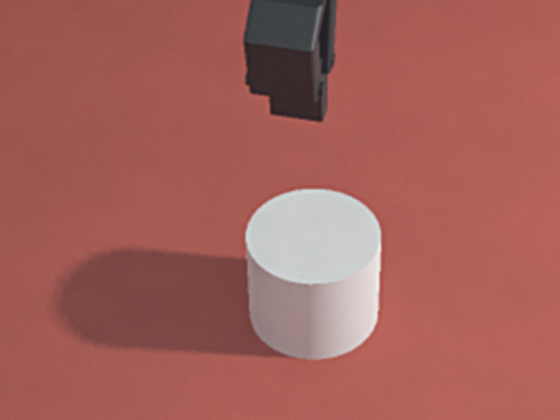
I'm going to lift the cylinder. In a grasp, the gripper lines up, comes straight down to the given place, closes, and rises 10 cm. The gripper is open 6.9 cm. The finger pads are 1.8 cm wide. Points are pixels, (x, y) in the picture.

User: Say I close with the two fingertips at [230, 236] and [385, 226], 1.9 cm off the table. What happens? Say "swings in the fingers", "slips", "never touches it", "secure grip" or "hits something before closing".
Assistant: slips
